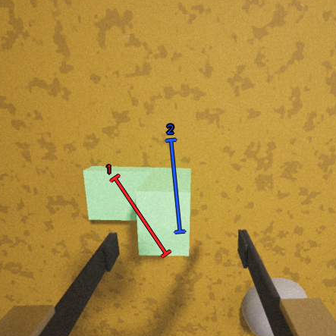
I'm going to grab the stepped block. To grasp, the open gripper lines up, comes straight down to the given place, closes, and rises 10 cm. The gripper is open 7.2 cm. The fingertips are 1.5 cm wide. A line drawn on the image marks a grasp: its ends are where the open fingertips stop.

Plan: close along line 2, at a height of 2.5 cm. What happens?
It's held firmly, and lifts cleanly.
